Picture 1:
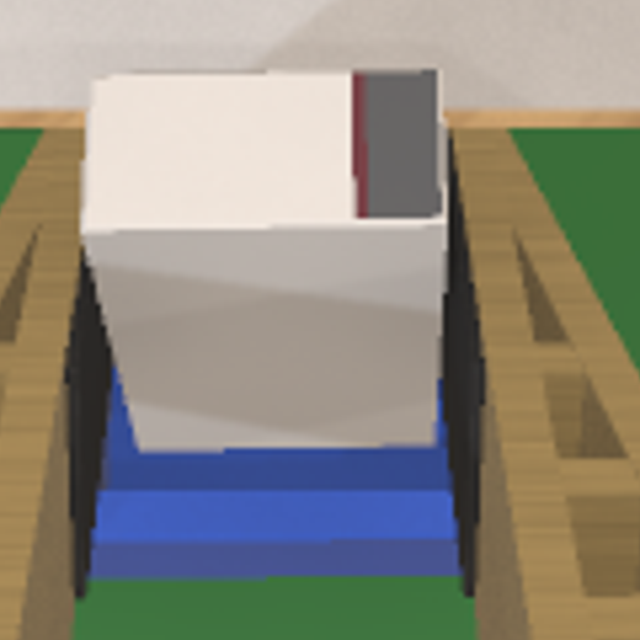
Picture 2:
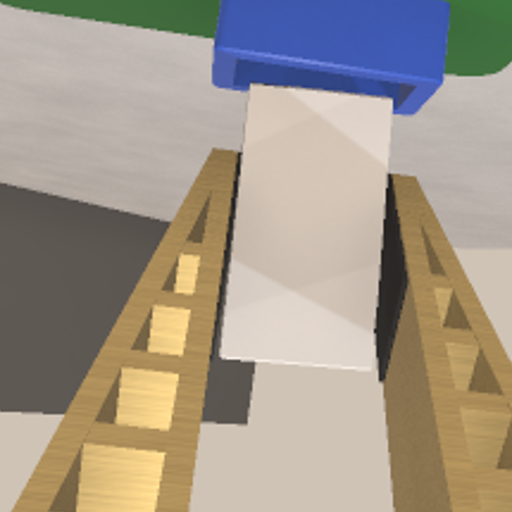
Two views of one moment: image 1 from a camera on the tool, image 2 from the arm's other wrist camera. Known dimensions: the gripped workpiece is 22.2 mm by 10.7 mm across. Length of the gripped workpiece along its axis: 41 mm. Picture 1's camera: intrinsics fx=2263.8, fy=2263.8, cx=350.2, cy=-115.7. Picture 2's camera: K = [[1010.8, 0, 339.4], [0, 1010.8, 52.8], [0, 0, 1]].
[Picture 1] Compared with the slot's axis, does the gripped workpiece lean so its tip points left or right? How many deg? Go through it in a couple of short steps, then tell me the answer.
Tip at [287, 381]
30 mm back along its center line: [271, 217]
If it were straight, that would be at [289, 245]
The difference has a component of 18.5 px left
At about 15.36 px/mm, that's 18.5 / 15.36 = 1.2 mm
Its tail end leans asin(1.2 / 30) = 2° that way, so its tip points right
Final answer: right, 2 degrees
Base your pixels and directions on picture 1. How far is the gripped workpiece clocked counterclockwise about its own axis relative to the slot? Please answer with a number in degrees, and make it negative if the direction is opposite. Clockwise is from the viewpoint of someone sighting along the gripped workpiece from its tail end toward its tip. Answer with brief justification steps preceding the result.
Across its tip, its midline runs from [142, 384] to [432, 379]
Matched to the slot, that would run from [142, 384] to [432, 379]
So it's rolled about 0°
Final answer: 0
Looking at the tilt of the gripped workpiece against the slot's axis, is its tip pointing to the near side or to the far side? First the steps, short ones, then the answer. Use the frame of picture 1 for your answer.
If it were straight, the gripped workpiece would be seen about 17° from end-on
It's seen about 20° from end-on
Its tail end leans 20 - 17 = 3° to the far side, so its tip points to the near side
Final answer: near side
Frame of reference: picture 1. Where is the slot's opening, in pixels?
[283, 384]
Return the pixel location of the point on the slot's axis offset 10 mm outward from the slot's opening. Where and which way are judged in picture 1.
[284, 344]
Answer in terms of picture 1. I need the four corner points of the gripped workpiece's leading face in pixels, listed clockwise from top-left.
[144, 318], [429, 313], [434, 447], [139, 452]
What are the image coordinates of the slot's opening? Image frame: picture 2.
[321, 85]
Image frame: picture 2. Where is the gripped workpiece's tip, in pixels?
[318, 95]
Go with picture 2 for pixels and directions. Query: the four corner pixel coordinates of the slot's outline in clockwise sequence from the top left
[236, 58], [417, 85], [397, 109], [233, 85]
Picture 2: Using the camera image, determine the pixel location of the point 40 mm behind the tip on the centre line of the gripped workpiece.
[294, 357]
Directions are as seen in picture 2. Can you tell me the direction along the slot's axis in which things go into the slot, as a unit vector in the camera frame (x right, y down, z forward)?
[0.12, -0.95, 0.29]
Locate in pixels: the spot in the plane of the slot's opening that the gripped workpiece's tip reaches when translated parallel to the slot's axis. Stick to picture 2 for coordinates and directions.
[320, 84]
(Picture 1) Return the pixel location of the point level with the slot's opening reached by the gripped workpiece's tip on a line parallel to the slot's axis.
[286, 388]
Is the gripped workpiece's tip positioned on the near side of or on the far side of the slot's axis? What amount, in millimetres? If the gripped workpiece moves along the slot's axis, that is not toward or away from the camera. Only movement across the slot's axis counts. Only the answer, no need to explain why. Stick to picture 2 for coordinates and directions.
near side, 0.3 mm
